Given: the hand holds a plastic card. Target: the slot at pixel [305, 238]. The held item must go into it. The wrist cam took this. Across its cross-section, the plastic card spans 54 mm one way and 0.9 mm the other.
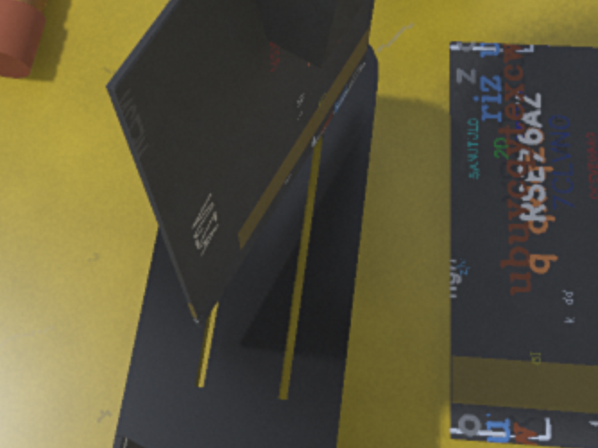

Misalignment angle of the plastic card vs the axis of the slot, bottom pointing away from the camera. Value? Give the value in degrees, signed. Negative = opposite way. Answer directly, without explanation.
-1
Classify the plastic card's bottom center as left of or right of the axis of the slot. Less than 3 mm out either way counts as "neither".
neither
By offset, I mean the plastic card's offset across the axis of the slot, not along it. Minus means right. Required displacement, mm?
-2 mm
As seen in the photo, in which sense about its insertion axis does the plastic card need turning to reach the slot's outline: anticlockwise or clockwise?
anticlockwise
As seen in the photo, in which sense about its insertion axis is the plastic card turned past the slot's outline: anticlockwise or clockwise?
clockwise
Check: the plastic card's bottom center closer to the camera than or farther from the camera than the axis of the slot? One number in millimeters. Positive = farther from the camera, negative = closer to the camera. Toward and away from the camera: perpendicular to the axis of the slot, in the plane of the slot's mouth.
6
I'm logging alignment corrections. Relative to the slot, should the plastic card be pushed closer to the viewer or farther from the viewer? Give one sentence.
It should be pushed closer to the viewer.
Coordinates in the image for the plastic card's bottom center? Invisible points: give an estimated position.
x=285, y=188
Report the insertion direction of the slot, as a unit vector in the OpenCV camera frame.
[0.06, 0.43, 0.90]
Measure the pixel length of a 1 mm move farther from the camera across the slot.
5.6
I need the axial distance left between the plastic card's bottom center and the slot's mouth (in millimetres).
10 mm
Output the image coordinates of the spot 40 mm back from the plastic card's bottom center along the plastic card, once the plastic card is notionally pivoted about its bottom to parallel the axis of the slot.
x=271, y=86
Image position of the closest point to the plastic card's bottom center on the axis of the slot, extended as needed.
x=303, y=221
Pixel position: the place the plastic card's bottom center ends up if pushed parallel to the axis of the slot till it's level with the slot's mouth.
x=288, y=206
